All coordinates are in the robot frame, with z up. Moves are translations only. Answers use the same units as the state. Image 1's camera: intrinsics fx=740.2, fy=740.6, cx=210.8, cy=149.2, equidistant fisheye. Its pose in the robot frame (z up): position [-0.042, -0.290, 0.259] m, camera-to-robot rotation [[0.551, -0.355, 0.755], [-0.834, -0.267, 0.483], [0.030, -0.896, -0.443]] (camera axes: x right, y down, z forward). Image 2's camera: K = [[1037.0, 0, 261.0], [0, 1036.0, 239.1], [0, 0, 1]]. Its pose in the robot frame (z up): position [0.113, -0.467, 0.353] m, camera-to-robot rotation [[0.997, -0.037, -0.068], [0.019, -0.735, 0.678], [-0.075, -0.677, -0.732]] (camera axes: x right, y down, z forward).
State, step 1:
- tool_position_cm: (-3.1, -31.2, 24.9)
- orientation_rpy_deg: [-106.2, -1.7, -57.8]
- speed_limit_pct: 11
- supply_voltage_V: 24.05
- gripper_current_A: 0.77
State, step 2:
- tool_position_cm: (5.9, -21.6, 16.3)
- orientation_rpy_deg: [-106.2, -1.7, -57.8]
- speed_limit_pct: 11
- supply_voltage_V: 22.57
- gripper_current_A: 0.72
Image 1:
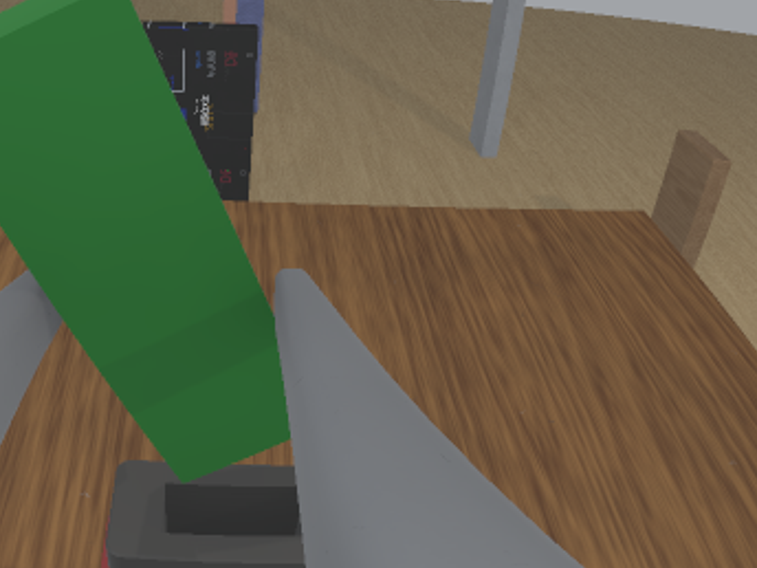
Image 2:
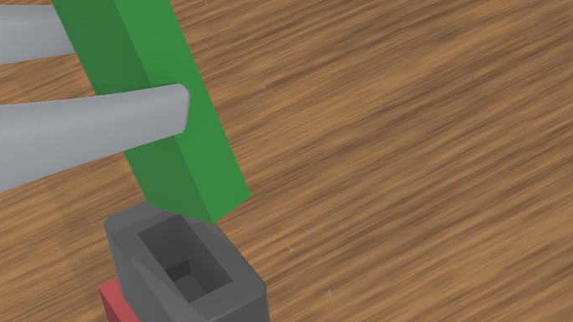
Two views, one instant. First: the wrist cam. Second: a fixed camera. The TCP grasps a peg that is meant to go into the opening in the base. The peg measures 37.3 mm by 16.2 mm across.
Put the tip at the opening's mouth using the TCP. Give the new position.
(5.1, -21.9, 14.0)
